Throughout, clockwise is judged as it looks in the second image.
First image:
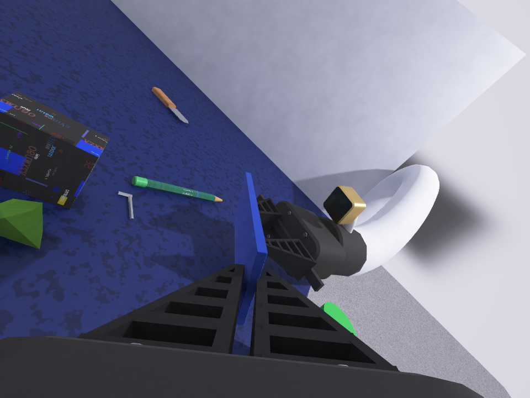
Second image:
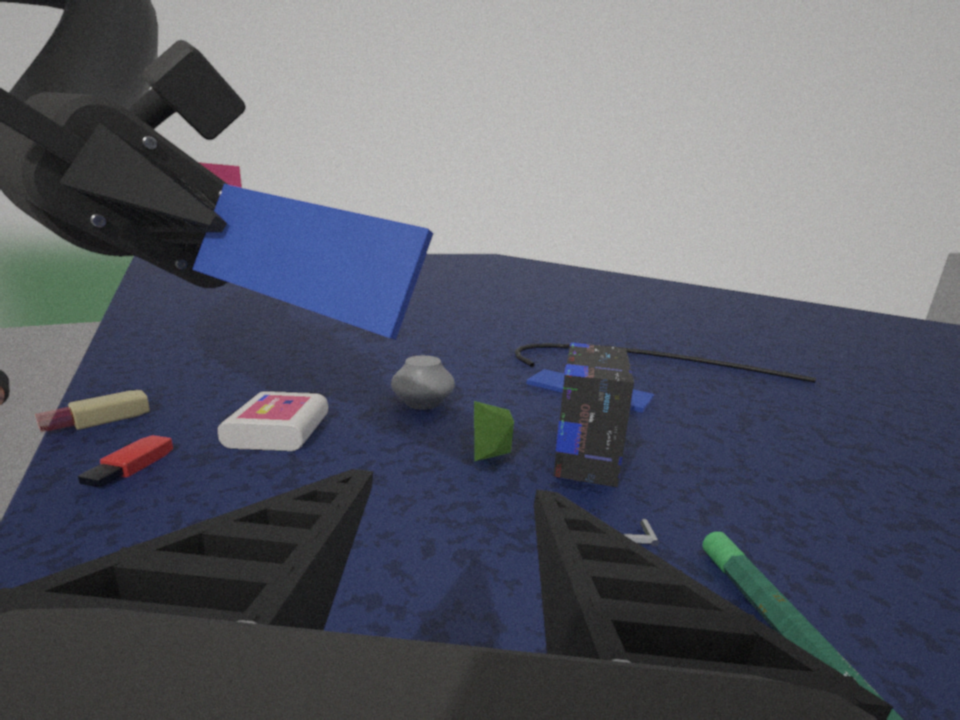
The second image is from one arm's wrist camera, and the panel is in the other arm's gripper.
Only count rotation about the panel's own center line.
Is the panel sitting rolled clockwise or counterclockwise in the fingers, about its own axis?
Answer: counterclockwise
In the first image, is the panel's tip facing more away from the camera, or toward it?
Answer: away
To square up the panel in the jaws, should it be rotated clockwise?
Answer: yes
